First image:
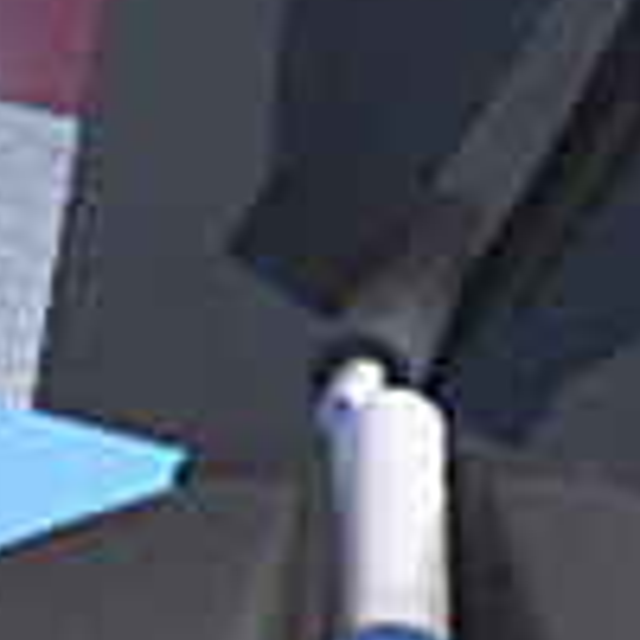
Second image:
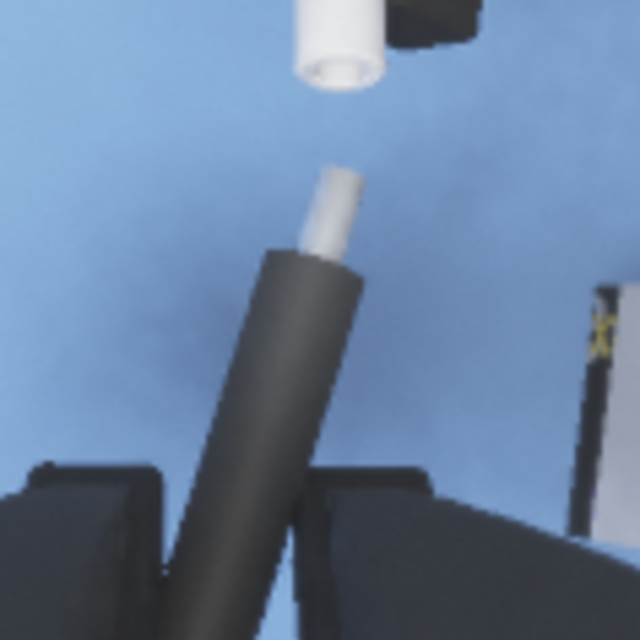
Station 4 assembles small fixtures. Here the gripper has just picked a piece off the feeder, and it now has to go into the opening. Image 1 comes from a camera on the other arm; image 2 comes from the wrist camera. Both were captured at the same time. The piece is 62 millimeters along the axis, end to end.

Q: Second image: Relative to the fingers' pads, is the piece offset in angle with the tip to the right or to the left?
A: Right
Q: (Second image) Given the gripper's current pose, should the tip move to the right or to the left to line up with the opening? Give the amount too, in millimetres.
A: 0 mm
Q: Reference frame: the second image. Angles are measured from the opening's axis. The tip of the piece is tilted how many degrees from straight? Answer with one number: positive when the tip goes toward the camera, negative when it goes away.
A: +4°
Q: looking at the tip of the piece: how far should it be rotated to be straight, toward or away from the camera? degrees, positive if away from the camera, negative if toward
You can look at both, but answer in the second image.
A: +4°
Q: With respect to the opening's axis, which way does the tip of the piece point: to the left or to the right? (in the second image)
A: Right
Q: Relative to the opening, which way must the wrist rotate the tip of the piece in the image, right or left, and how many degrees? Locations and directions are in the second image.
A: Left, 17 degrees
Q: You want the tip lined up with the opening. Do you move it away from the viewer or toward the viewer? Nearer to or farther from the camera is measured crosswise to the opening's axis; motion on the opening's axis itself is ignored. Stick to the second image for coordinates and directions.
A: Toward
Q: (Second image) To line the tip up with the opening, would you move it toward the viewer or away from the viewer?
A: Toward
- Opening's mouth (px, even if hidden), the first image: (389,430)
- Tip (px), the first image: (341,417)
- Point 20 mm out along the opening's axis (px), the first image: (389,280)
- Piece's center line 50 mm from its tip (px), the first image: (437,243)
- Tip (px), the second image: (343,175)
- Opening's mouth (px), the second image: (340,74)
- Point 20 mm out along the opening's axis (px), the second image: (344,326)
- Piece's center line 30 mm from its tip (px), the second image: (228,548)
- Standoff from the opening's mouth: 6 mm
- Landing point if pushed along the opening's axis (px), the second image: (342,100)
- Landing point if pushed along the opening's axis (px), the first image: (339,469)
